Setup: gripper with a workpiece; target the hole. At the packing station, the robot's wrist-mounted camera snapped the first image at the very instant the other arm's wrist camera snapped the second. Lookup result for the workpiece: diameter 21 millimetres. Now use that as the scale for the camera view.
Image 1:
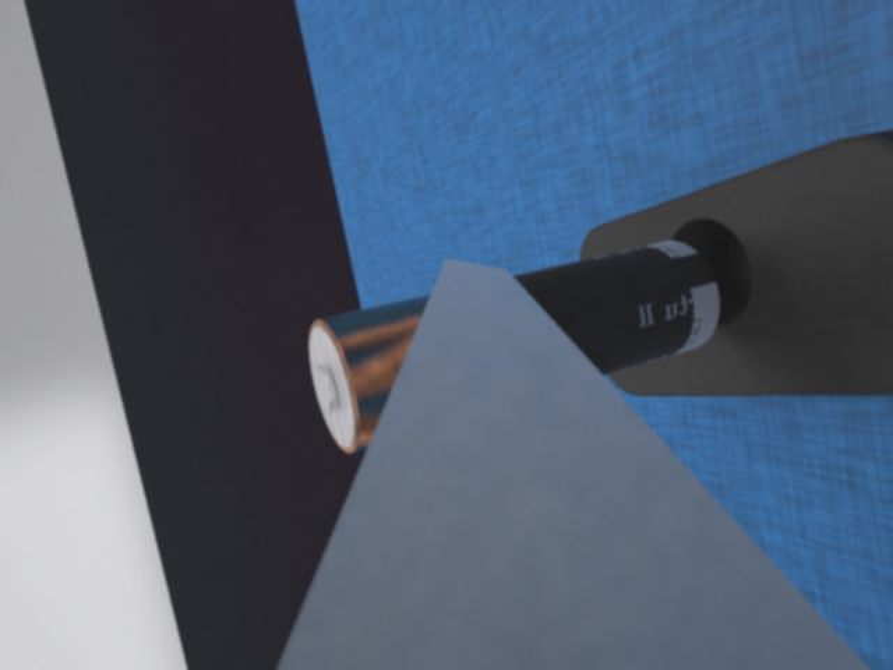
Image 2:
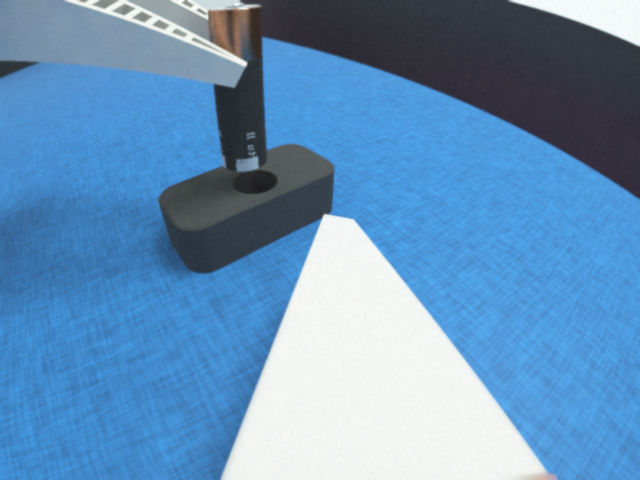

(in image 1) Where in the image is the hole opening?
(706, 273)

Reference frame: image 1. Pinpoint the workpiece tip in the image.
(677, 295)

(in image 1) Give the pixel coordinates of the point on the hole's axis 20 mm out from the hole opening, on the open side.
(628, 293)

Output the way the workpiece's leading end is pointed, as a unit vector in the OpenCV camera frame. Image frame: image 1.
[0.89, -0.22, 0.40]

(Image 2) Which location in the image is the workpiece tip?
(244, 161)

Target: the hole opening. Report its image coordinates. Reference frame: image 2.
(255, 181)

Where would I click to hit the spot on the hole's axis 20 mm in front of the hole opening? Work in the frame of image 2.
(251, 143)

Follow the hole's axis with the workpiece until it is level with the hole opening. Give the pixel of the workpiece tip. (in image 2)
(246, 181)

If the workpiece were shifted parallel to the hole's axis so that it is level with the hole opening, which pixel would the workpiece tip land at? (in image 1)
(720, 283)

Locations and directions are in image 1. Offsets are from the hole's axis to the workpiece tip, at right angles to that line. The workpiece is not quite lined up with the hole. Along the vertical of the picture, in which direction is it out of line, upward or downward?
Downward

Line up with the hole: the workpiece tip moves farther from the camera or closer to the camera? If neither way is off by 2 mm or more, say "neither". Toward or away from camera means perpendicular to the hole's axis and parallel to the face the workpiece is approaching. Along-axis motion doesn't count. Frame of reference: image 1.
Farther

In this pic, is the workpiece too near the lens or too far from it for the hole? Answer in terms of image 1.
Too near
